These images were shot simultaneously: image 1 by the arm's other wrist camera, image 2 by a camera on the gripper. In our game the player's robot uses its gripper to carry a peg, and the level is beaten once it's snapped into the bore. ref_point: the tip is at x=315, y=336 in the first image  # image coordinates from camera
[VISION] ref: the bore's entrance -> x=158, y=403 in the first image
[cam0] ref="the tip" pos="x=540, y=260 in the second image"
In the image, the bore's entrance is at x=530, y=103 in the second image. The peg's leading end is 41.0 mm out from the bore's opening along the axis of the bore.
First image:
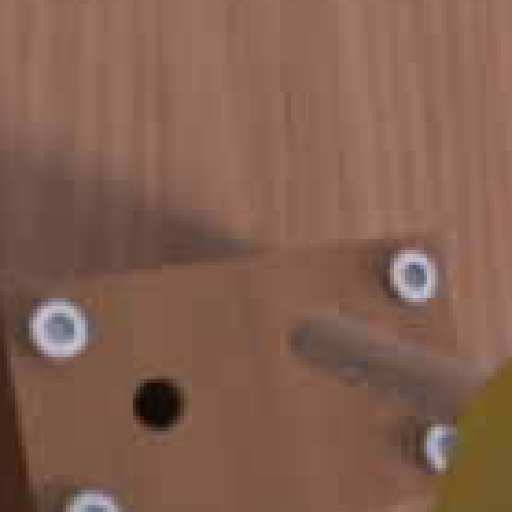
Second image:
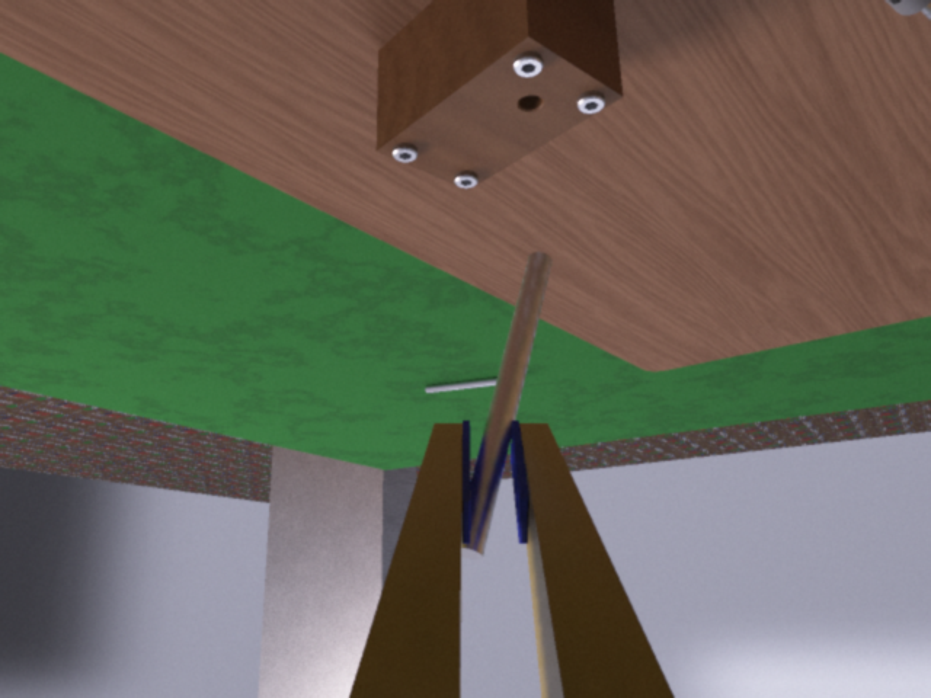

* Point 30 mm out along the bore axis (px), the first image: x=264, y=366
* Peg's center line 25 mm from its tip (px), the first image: x=446, y=393
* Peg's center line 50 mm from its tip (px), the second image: x=492, y=455
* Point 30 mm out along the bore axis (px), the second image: x=536, y=214
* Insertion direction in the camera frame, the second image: [-0.02, -0.95, 0.32]
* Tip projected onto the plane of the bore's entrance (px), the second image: x=531, y=107
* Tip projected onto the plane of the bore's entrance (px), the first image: x=162, y=391

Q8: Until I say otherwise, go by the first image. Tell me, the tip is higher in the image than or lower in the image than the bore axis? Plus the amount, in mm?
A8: Higher, 1 mm

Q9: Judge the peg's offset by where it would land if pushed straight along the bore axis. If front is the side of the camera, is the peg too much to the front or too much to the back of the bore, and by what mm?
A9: Too much to the back, 1 mm.

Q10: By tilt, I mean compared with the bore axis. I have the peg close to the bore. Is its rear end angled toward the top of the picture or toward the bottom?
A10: Bottom

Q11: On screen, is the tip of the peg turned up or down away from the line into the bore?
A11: up
